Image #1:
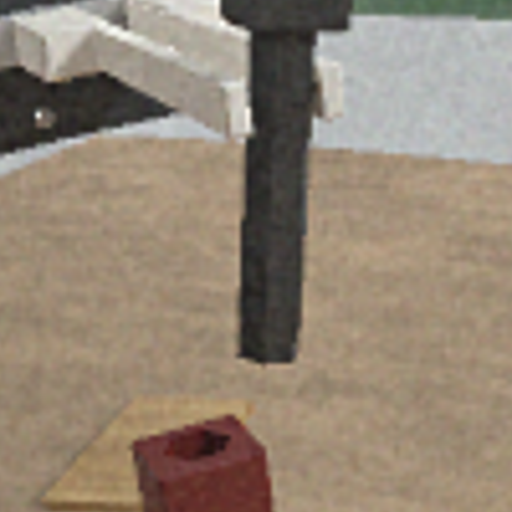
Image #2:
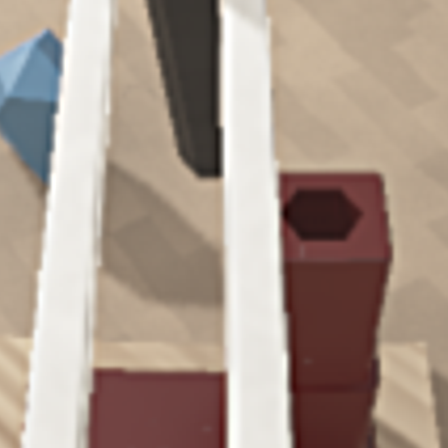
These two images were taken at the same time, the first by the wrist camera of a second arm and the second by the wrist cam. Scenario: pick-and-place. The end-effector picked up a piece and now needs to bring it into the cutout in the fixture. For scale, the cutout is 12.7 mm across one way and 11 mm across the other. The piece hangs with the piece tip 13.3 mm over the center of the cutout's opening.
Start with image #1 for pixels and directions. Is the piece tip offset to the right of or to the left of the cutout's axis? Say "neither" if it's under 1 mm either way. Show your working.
Leading end at [268, 354], cutout at [196, 445]
Gap along the axis ≈ 13.3 mm
Pushed straight in, it lands at [277, 421]
Its miss has a component of 83.2 px to the right
Scale that way ≈ 5.61 px/mm
Offset = 83.2 / 5.61 = 14.8 mm
Final answer: right

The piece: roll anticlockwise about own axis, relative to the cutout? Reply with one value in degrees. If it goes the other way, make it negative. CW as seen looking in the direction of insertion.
0

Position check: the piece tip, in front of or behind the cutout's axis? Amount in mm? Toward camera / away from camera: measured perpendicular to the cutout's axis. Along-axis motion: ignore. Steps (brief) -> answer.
Image #1: leading end at [268, 354], cutout at [196, 445]
Image #2: leading end at [220, 154], cutout at [321, 213]
Let g be the gap along the axis, d the offset away from image #1's camera, and s the offset to the right in image #1
s ≈ 14.8 mm
In image #1 it looks 13.8 mm out along the axis: 0.9 g + 0.43 d - 0.01 s = 13.8
In image #2 it looks 6.7 mm out along the axis: 0.67 g - 0.74 d + 0.09 s = 6.7
Solving: g = 13.2 mm, d = 4.7 mm
Final answer: 4.7 mm behind

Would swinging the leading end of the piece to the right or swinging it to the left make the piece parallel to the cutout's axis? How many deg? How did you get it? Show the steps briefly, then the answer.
Leading end at [268, 354]
50 mm back along its center line: [281, 73]
If it were straight, that would be at [229, 78]
The difference has a component of 52.1 px to the right
At about 6.13 px/mm, that's 52.1 / 6.13 = 8.5 mm
Its top leans asin(8.5 / 50) = 10° that way, so its leading end points to the left
Final answer: 10° right

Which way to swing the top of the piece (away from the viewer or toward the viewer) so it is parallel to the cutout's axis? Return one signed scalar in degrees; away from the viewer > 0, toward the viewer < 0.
-2

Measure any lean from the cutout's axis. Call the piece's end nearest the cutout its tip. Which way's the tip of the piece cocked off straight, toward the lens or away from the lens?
Toward

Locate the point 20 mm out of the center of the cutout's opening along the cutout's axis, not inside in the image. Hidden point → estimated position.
[179, 341]

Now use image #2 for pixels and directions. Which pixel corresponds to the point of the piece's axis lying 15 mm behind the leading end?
[205, 77]

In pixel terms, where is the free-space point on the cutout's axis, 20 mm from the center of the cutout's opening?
[333, 120]

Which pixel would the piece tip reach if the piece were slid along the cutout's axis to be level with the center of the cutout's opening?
[216, 215]

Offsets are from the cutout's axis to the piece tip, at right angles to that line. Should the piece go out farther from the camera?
Yes

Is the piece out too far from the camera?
No

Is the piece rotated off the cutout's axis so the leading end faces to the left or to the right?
right

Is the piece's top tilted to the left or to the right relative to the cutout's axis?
left
